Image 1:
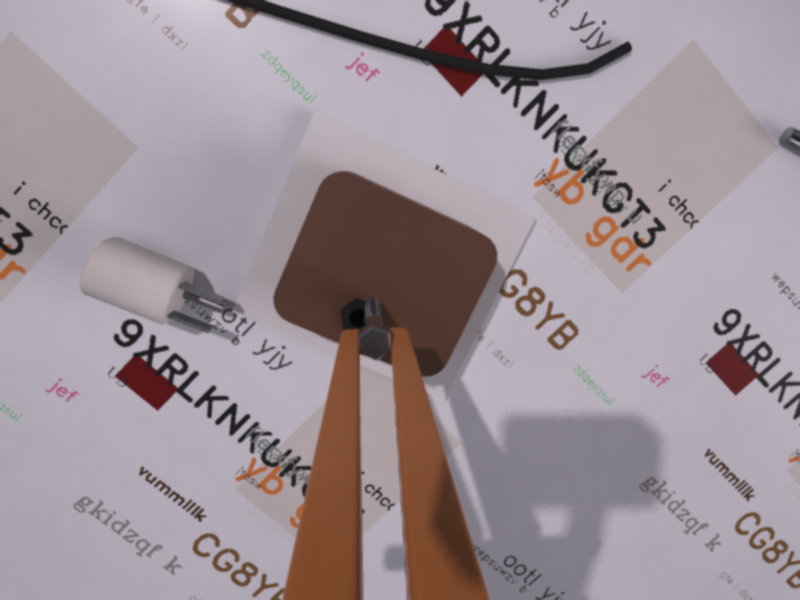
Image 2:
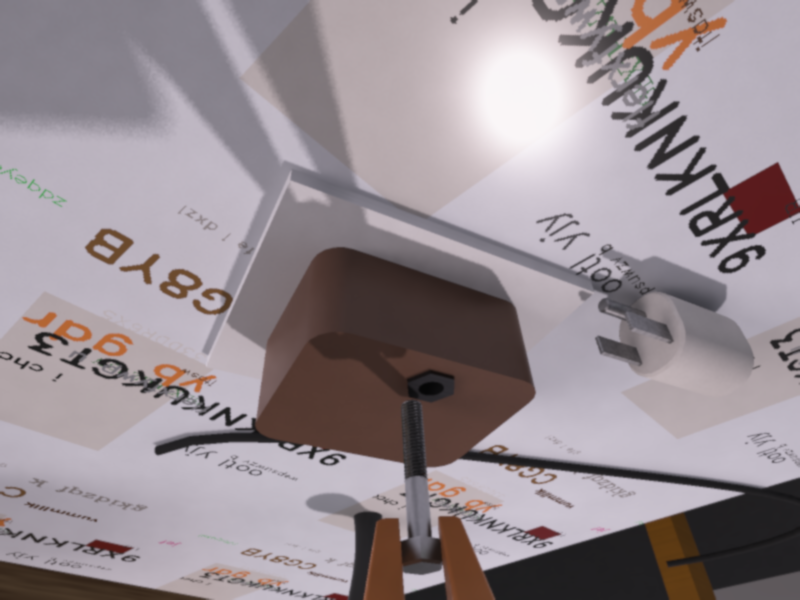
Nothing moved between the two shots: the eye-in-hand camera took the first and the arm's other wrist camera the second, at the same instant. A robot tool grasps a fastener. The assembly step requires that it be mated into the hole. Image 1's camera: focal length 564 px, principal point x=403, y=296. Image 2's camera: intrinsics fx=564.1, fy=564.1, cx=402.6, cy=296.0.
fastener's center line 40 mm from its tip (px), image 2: x=421, y=555
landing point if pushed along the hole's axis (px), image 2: x=410, y=398
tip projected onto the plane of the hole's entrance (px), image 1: x=373, y=304
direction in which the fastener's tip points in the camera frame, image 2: [-0.05, -0.74, 0.67]
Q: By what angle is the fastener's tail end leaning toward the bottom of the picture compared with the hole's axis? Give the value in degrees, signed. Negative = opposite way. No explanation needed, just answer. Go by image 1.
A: 1
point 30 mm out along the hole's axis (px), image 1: x=357, y=343
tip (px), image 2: x=411, y=404
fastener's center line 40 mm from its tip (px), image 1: x=374, y=341
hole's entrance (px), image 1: x=358, y=318
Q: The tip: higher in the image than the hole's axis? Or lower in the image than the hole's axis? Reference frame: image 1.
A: higher
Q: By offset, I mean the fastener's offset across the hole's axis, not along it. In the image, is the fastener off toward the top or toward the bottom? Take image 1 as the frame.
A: Top
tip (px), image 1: x=373, y=306
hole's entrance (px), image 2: x=431, y=388
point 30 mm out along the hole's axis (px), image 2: x=441, y=496
